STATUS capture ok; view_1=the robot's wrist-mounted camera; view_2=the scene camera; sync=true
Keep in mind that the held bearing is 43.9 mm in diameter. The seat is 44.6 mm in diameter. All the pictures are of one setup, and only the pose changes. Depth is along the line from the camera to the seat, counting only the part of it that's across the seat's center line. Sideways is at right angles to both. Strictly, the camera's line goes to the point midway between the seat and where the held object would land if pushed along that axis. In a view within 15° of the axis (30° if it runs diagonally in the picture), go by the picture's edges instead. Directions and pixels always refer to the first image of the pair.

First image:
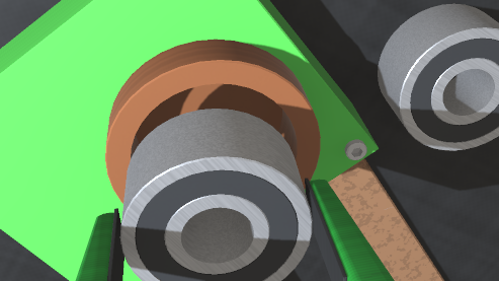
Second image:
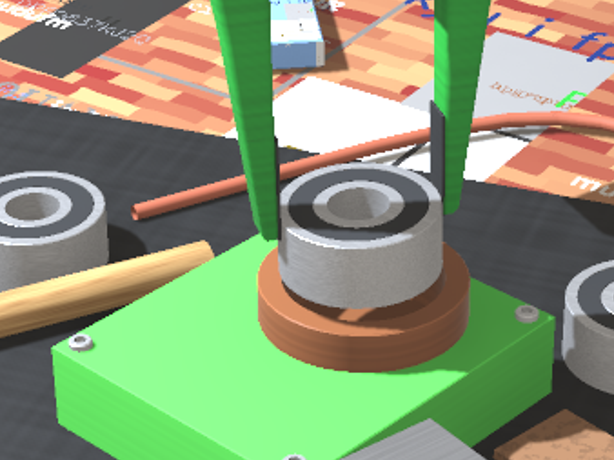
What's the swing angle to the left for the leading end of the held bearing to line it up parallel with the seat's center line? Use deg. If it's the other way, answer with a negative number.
2
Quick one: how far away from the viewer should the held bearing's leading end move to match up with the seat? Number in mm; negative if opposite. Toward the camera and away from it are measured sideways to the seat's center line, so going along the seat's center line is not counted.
-2.7
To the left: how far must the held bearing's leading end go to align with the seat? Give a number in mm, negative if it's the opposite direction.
-1.7
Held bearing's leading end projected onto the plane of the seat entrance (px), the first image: [210, 165]

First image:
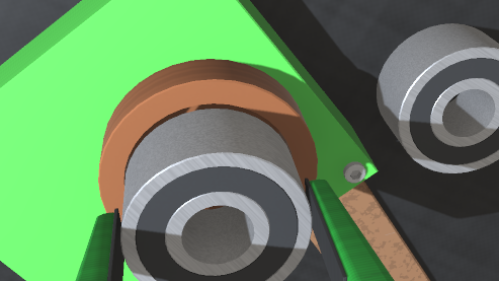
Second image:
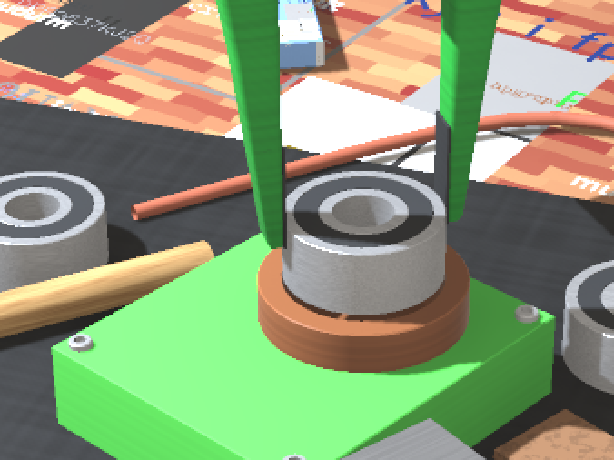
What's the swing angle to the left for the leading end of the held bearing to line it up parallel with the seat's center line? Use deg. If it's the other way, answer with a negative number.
0
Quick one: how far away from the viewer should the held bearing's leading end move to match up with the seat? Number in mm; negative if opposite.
0.0
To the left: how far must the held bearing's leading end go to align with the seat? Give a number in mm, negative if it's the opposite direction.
0.0
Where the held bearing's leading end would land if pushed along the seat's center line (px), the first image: [210, 178]

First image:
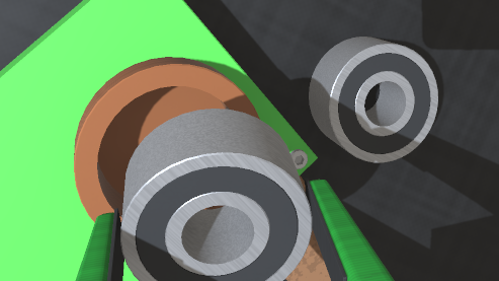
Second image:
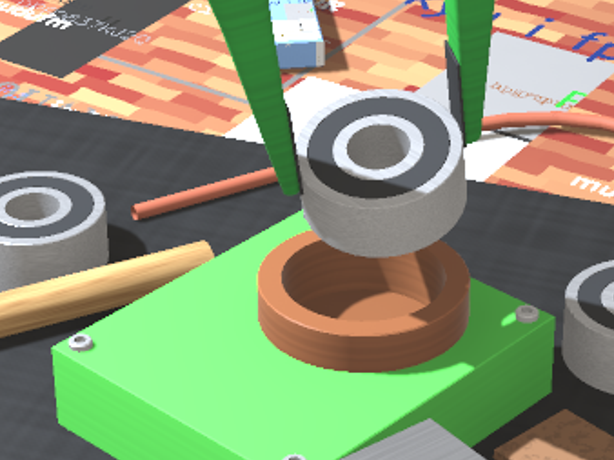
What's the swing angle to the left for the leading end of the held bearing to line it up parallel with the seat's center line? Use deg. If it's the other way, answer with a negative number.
13
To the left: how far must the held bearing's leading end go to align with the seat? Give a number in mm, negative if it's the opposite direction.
6.1
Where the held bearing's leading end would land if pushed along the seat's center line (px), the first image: [193, 152]

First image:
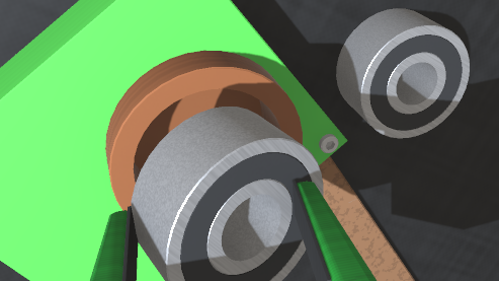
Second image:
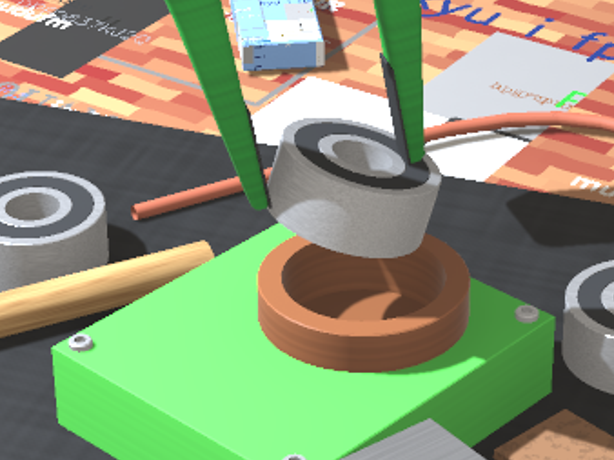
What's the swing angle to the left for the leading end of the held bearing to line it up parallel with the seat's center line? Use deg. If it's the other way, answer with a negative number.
-16
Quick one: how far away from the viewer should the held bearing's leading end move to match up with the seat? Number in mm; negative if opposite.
5.1
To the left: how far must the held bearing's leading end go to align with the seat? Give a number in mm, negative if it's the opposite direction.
-3.2
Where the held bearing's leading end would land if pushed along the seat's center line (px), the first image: [194, 150]

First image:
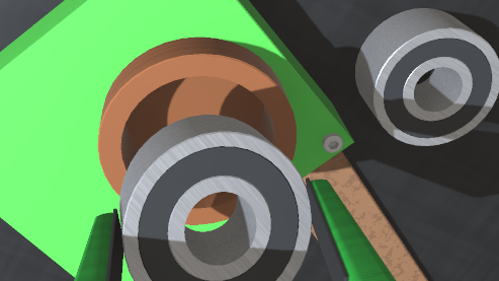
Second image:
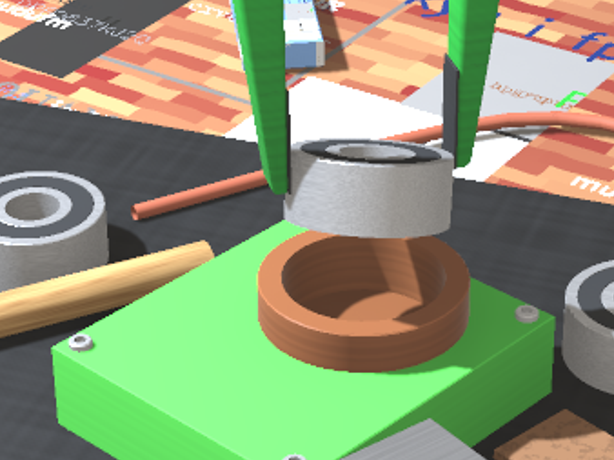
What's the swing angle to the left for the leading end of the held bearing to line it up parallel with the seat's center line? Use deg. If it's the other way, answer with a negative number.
-8
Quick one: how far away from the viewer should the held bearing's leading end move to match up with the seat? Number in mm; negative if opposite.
-3.3
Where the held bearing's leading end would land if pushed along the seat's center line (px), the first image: [200, 155]
